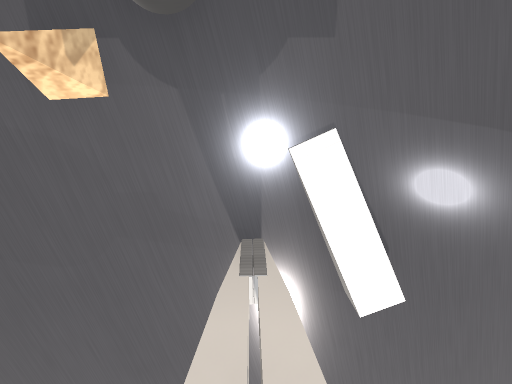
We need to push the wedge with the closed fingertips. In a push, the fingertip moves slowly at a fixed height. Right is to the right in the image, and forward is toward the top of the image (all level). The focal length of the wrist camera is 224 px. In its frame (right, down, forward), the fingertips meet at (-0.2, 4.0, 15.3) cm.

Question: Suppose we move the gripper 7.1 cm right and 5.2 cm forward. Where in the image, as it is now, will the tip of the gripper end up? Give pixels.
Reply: (366, 174)

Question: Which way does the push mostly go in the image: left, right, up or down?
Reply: right

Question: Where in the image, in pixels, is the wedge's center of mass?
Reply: (352, 242)

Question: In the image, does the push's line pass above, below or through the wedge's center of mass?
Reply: Above it

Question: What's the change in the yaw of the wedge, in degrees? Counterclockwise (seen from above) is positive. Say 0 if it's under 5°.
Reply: -39

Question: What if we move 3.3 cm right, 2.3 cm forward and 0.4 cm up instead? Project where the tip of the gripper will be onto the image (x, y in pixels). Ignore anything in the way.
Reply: (303, 219)

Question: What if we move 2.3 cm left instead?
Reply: (219, 250)
